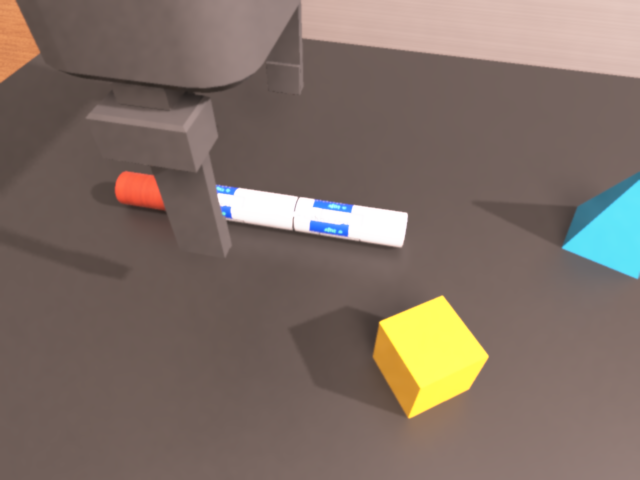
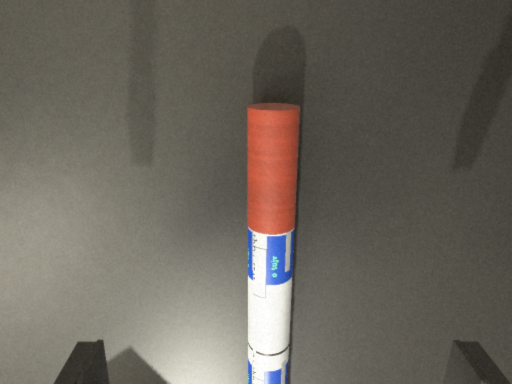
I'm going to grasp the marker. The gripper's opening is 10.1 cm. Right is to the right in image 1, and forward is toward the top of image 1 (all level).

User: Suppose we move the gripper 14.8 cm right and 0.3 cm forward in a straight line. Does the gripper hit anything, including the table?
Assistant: No.
